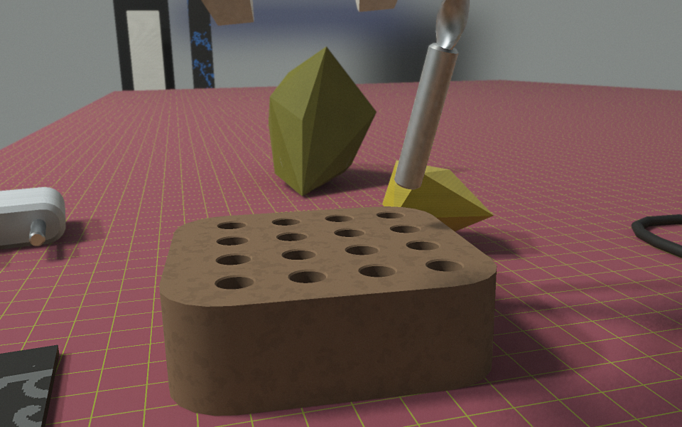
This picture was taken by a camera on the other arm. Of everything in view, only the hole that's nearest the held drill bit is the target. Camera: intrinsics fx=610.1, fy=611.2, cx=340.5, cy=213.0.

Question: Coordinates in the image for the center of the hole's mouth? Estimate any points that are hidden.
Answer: x=405, y=228

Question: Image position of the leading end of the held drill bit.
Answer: x=406, y=184

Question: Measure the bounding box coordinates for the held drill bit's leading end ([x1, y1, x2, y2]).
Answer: [396, 180, 417, 189]

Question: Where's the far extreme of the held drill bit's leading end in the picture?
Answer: x=407, y=180

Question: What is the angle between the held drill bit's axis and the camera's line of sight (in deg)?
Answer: 69 degrees

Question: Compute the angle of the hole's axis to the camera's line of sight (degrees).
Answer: 74 degrees

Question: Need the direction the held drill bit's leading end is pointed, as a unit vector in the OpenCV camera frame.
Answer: [-0.20, 0.89, 0.42]

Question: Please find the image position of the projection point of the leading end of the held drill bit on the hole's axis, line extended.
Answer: x=405, y=187

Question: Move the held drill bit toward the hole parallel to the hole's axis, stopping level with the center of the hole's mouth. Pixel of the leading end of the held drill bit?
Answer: x=406, y=225

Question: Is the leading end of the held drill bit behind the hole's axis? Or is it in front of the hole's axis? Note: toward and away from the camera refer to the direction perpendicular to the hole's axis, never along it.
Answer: Behind

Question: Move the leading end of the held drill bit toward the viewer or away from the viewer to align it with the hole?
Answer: Toward

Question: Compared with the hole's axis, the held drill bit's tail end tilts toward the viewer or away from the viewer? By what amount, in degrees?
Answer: Toward, 10 degrees

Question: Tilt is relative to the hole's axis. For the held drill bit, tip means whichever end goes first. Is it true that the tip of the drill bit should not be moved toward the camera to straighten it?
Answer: No
